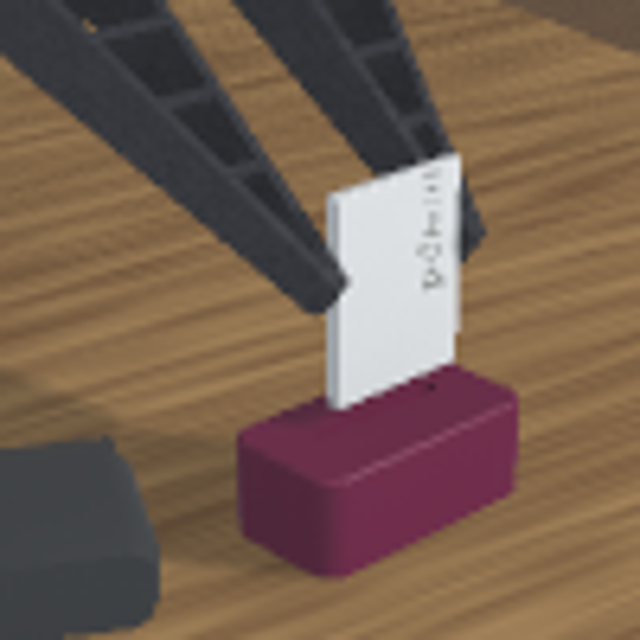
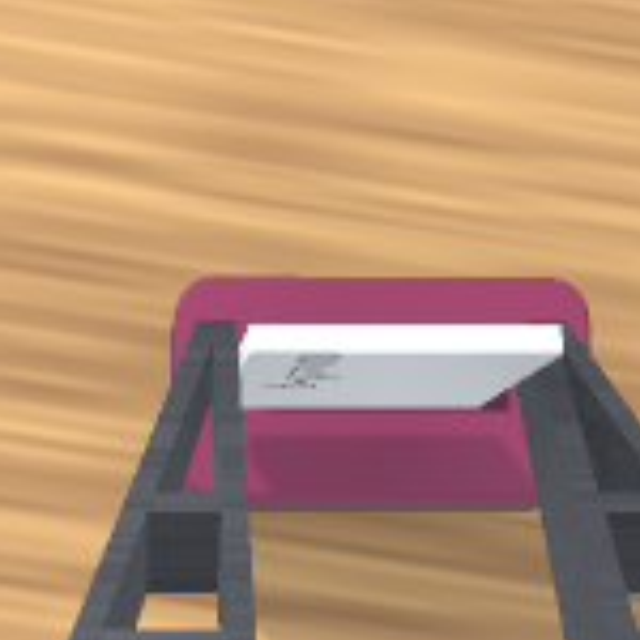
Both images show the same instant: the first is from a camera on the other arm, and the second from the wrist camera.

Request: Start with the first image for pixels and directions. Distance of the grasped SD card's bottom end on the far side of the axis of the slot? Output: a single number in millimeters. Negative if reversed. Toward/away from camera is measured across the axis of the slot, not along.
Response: 3

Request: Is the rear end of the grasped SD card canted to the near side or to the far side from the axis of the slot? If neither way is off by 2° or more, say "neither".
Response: neither

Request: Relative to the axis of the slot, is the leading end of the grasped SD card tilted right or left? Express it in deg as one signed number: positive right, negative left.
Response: 0

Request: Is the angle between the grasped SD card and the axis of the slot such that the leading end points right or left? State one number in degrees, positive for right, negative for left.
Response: 0

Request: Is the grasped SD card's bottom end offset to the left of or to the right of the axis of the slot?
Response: right
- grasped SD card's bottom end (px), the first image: [393, 382]
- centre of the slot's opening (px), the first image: [375, 410]
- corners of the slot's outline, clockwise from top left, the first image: [308, 434], [428, 382], [439, 387], [319, 440]
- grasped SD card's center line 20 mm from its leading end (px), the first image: [394, 255]
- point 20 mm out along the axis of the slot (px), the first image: [377, 283]
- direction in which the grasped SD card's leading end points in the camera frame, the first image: [-0.01, 0.86, 0.51]
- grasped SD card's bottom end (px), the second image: [349, 396]
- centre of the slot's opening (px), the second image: [384, 398]
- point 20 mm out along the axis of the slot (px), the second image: [421, 363]
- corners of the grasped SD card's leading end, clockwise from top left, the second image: [222, 385], [475, 386], [476, 408], [222, 407]
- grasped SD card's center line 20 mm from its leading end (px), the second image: [382, 363]
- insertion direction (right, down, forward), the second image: [-0.02, 0.20, 0.98]
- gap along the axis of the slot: 3 mm
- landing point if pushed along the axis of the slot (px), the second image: [344, 401]
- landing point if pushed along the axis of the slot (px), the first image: [392, 401]

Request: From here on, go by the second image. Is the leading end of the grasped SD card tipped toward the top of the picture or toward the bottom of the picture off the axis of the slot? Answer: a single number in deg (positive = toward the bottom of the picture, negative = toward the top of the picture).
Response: -1
